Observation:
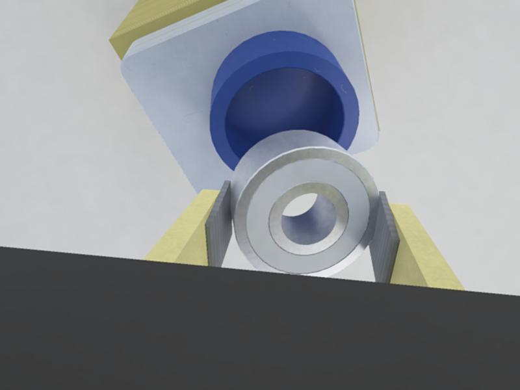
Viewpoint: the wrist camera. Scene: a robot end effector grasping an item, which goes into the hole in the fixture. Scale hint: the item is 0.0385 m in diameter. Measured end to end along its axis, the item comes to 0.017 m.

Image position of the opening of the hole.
[284, 126]
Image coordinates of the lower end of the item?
[293, 193]
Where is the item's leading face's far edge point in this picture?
[307, 246]
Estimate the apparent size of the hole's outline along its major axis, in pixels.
120
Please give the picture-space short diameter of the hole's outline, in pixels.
105
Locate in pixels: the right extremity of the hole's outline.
[343, 112]
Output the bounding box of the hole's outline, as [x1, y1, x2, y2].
[224, 68, 343, 174]
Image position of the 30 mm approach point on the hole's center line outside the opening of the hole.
[297, 183]
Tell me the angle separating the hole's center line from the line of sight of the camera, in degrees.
30
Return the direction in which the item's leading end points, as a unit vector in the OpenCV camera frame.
[-0.15, -0.38, 0.91]
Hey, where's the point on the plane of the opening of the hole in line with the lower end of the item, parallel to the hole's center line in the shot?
[284, 152]
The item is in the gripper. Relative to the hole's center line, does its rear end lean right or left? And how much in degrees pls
8° right
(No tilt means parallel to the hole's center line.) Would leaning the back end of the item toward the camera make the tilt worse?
Yes
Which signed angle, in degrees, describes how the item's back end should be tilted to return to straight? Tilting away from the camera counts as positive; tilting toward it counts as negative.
+15°
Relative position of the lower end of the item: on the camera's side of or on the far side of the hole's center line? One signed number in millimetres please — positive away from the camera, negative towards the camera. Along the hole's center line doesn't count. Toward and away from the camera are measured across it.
9.7
